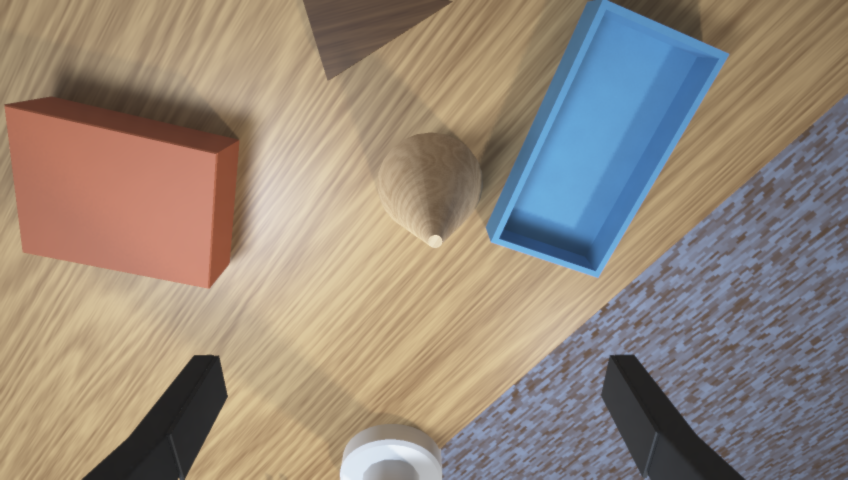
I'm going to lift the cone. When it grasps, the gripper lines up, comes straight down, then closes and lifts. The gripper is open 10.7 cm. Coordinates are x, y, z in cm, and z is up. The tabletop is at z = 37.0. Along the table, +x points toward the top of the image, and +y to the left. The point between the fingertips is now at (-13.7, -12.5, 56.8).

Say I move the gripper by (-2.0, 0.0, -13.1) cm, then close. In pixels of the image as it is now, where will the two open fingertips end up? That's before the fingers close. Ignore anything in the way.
(320, 245) and (511, 246)

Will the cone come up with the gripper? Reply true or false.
false
